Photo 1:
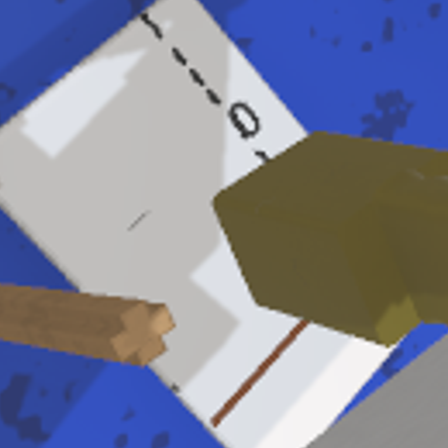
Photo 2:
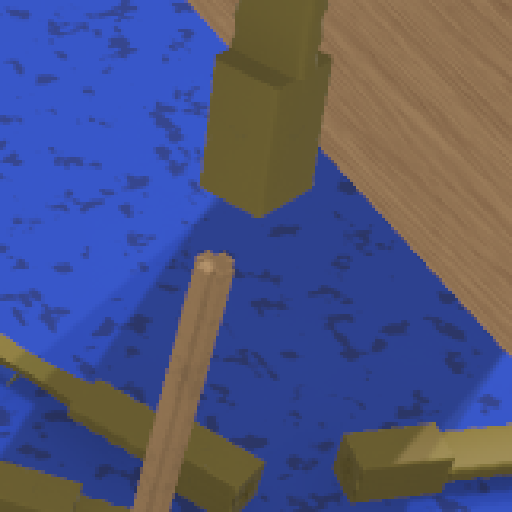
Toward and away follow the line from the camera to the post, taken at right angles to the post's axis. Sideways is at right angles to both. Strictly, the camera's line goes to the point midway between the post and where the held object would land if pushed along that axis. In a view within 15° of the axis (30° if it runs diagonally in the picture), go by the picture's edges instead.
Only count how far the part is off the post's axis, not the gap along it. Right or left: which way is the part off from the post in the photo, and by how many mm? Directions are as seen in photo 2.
Right, 3 mm
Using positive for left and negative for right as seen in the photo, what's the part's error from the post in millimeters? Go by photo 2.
-3 mm
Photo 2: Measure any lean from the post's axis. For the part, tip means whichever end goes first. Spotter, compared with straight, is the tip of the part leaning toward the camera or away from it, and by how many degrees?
Toward the camera, 4°
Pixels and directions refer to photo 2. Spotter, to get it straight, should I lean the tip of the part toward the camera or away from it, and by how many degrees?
Away from the camera, 4°
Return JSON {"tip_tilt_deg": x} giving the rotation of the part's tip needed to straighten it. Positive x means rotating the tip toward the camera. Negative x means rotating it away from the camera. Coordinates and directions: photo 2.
{"tip_tilt_deg": -4}
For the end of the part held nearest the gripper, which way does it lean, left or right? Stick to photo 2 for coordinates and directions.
left
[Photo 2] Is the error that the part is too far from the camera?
No
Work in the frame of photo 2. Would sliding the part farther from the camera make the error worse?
No
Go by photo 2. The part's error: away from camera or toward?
Toward the camera.
